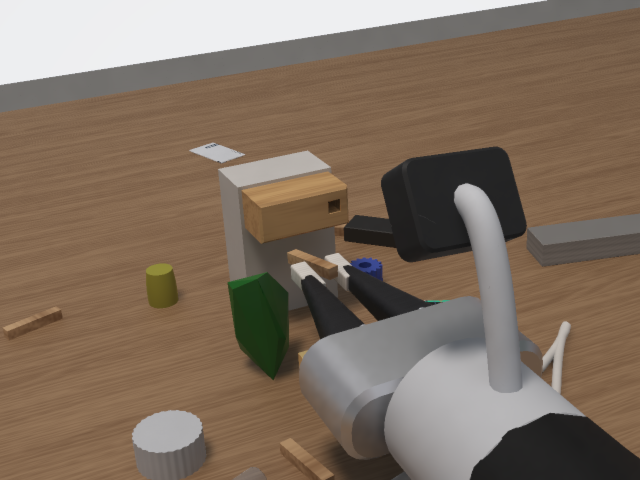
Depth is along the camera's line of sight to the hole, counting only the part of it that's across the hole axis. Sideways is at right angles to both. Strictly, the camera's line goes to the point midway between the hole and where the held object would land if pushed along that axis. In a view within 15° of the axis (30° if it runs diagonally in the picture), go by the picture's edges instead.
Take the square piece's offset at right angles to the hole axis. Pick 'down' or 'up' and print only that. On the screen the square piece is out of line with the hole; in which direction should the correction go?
up

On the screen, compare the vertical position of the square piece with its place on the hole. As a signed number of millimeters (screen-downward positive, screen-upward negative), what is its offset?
+41 mm

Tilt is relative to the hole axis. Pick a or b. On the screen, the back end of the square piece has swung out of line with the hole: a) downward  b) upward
b

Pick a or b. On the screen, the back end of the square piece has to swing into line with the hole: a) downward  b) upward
a

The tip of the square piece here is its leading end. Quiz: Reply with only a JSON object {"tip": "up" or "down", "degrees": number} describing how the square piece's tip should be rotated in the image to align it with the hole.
{"tip": "up", "degrees": 14.4}

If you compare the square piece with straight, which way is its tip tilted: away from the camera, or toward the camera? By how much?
Toward the camera, 7.3 degrees

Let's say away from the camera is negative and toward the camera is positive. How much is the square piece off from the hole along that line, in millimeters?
+6 mm
